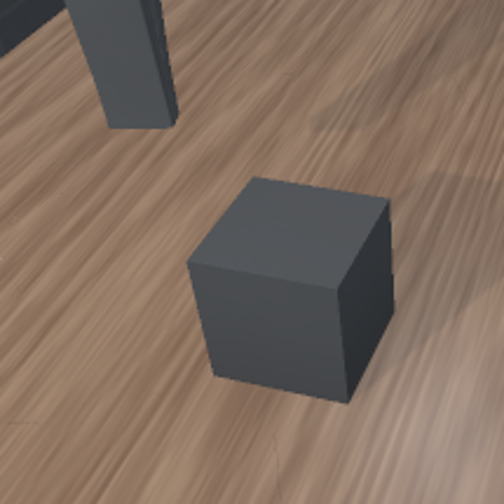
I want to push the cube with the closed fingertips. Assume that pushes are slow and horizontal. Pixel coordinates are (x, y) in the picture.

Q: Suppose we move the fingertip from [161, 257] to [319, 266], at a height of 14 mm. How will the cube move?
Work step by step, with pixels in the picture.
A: In the picture, it goes mostly right.
The center of mass is at [300, 288]. Projected to the push's height, it's at [303, 311].
The push's line passes above the center of mass.
Pushing right, above the center of mass, turns it clockwise.
Answer: It slides, and turns clockwise by about 45° (seen from above).
